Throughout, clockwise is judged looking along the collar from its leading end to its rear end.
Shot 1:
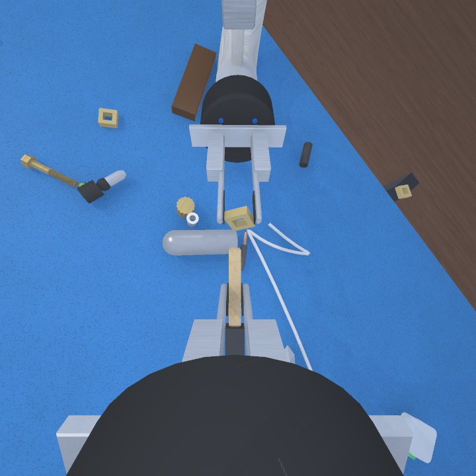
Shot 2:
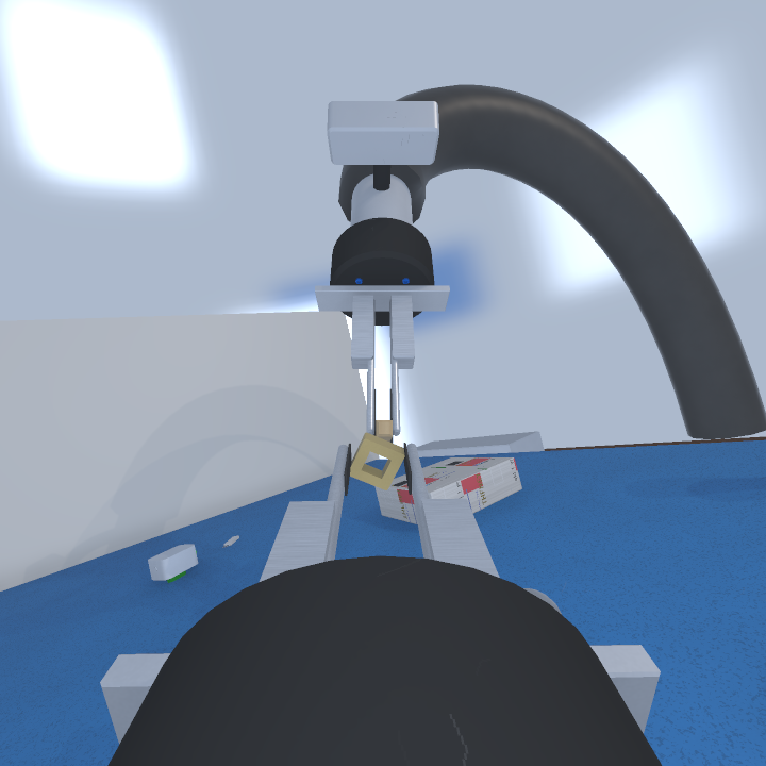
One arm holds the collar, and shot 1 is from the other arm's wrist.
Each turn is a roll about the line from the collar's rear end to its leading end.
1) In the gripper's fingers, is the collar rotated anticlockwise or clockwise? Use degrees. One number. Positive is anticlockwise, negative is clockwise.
25
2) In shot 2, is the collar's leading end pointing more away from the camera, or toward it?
away
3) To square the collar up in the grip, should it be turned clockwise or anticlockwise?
clockwise
